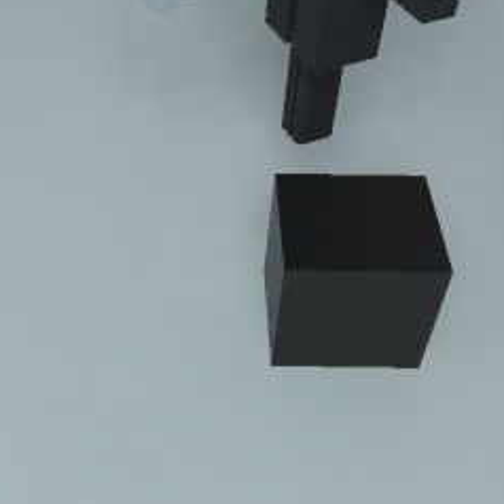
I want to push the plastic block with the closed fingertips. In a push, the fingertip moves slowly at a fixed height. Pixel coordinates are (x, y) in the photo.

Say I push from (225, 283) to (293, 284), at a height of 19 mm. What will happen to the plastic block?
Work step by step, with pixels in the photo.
In the photo, it goes mostly right.
The center of mass is at (347, 271). Projected to the push's height, it's at (344, 284).
The push's line passes through the center of mass.
Pushing right, through the center of mass, slides it with almost no turn.
Answer: It slides along with almost no turn.
